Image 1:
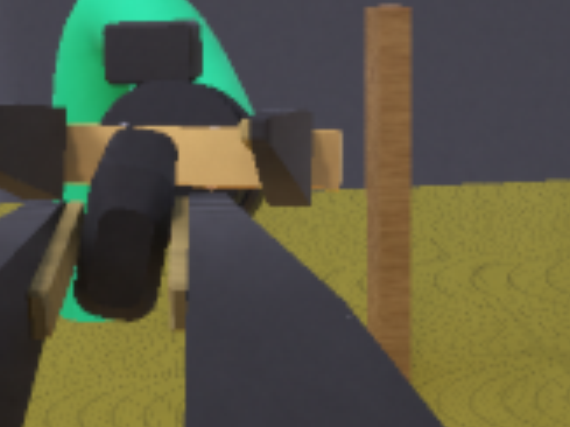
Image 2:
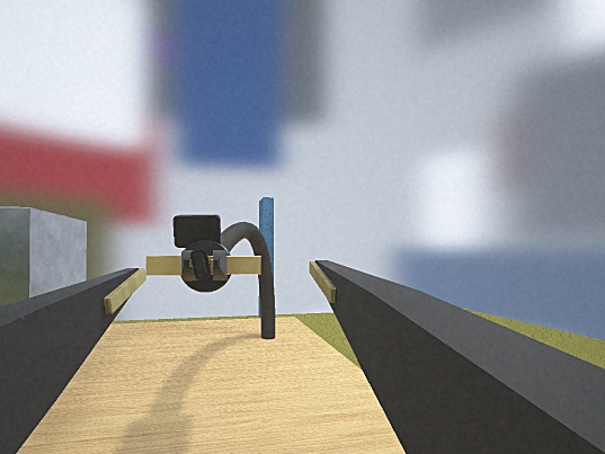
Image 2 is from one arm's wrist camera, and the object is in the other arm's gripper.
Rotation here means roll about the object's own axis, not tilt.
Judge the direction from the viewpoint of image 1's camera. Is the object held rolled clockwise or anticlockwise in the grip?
Clockwise
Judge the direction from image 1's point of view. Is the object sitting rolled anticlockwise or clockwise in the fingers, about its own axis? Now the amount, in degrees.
12° clockwise
